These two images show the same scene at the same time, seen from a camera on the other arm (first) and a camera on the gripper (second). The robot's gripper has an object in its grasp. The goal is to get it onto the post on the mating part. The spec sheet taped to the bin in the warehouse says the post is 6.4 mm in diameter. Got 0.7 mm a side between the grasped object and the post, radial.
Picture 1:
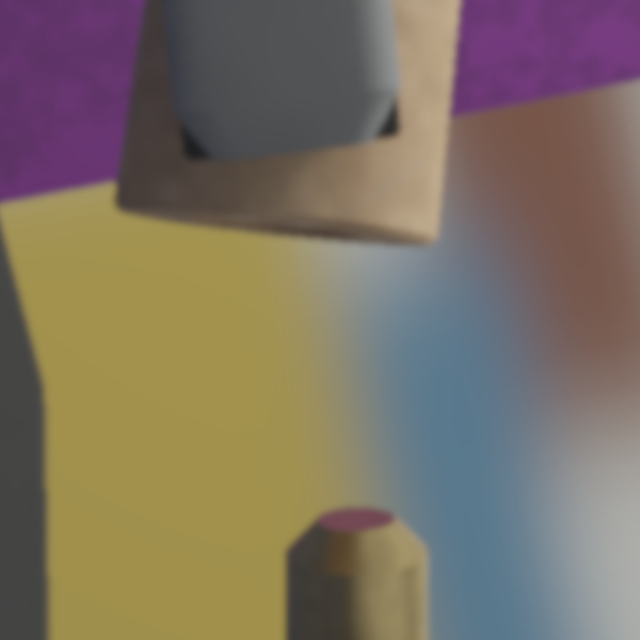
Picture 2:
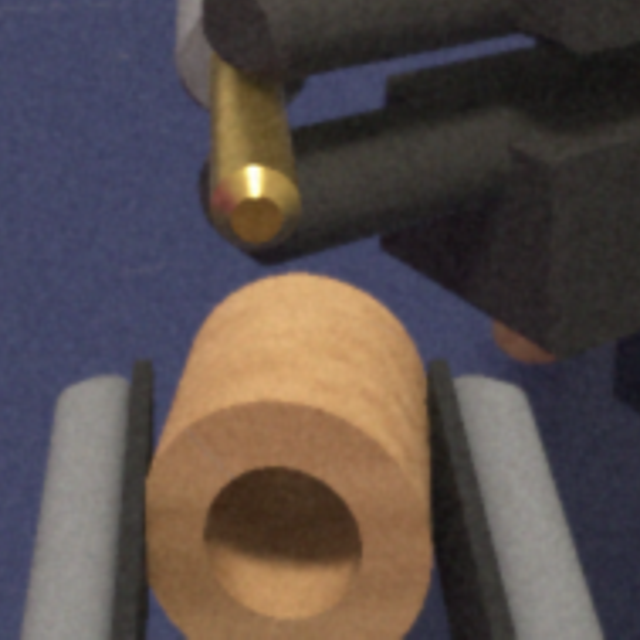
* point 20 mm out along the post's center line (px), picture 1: [356, 71]
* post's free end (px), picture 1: [356, 518]
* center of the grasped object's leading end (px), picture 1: [274, 228]
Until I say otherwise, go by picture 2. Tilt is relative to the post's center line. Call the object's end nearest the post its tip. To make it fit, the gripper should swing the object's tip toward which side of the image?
Left
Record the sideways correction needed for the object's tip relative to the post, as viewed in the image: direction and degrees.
Left, 9°
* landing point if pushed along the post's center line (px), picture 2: [290, 268]
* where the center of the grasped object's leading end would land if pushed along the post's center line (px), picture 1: [273, 537]
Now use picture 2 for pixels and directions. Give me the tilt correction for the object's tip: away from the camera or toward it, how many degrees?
Toward the camera, 8°
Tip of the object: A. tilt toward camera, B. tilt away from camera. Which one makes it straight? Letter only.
A
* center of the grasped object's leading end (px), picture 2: [306, 389]
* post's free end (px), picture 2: [256, 219]
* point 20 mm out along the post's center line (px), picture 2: [272, 409]
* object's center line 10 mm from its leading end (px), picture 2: [290, 491]
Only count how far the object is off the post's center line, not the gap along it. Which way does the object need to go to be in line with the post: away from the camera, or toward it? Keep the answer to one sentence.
It needs to go toward the camera.
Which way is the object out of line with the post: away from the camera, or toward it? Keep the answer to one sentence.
It is out of line away from the camera.
